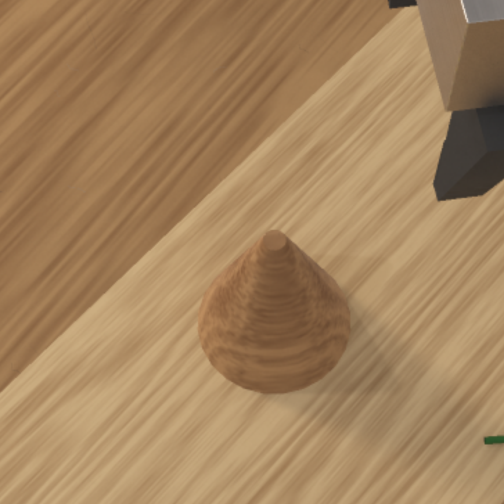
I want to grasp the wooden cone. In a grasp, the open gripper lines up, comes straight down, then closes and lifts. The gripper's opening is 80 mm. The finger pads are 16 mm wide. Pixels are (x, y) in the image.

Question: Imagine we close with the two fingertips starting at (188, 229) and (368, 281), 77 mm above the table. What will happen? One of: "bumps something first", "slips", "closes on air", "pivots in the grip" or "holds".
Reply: holds
